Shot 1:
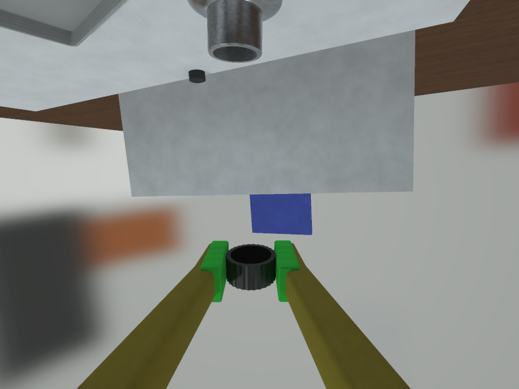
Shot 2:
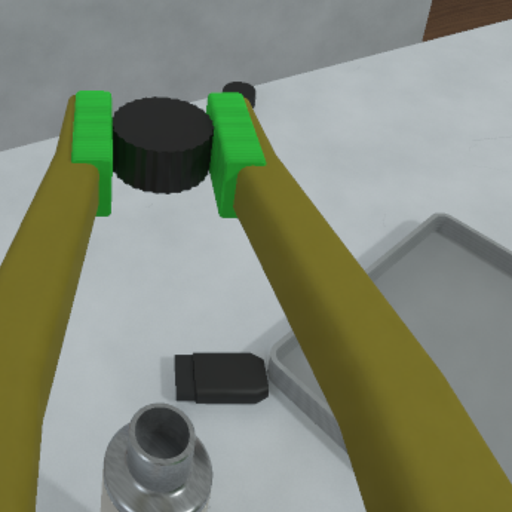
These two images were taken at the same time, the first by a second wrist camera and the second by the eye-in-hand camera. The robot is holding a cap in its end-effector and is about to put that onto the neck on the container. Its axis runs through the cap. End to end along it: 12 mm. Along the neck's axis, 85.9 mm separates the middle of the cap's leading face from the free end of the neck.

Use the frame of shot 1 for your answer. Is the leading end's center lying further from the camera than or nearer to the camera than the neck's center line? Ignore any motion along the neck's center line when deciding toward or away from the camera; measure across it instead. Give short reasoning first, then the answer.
Shot 1: leading end at [251, 254], neck at [235, 54]
Shot 2: leading end at [159, 163], neck at [162, 432]
Let g be the gap along the axis, d the offset away from shot 1's camera, and s the offset to the right in shot 1
s ≈ 6.9 mm
In shot 1 it looks 86.2 mm out along the axis: 0.95 g + 0.3 d - 0.01 s = 86.2
In shot 2 it looks 59.4 mm out along the axis: 0.56 g + 0.82 d - 0.11 s = 59.4
Solving: g = 86.2 mm, d = 14.5 mm
Answer: further
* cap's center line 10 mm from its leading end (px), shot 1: [251, 272]
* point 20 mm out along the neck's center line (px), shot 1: [235, 111]
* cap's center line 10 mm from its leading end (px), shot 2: [162, 129]
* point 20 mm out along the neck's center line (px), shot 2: [167, 387]
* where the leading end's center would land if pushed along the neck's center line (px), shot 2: [139, 386]
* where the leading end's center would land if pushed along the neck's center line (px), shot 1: [252, 67]
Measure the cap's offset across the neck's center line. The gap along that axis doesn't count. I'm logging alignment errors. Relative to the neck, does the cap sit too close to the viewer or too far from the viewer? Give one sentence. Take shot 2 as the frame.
It sits too far from the viewer.
